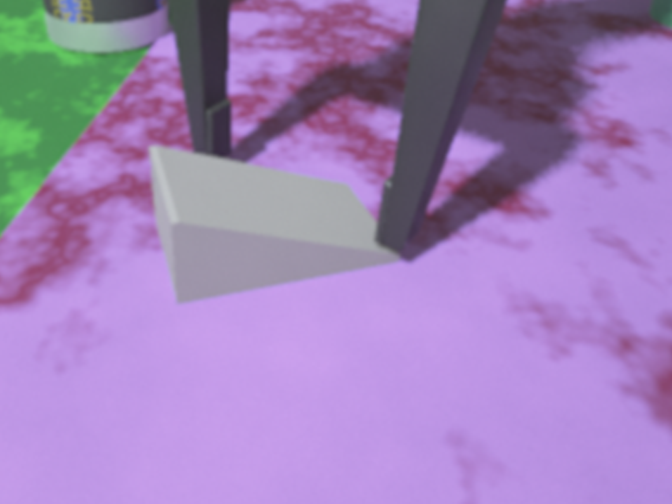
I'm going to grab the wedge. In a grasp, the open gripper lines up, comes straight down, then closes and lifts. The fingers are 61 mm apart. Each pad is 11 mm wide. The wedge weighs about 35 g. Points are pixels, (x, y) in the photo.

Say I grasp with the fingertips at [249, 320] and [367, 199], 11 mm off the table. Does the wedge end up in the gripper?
No.
